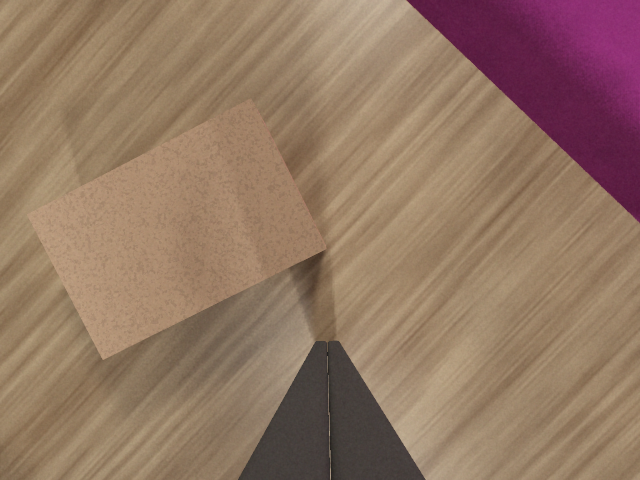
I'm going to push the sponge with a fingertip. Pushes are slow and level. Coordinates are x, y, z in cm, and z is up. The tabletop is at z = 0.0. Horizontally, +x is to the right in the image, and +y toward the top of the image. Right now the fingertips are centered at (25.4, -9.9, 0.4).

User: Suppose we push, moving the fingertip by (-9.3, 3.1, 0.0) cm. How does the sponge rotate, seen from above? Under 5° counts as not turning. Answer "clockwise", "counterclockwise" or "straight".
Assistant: clockwise

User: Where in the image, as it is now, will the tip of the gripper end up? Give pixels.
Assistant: (141, 288)

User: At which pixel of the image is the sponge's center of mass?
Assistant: (192, 231)

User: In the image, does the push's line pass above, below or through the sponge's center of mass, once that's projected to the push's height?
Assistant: Below it

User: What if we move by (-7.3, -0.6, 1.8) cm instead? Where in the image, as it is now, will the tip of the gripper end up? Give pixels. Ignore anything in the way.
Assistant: (161, 380)

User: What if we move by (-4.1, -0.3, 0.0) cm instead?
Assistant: (245, 355)

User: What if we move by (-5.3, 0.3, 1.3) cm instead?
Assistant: (210, 357)
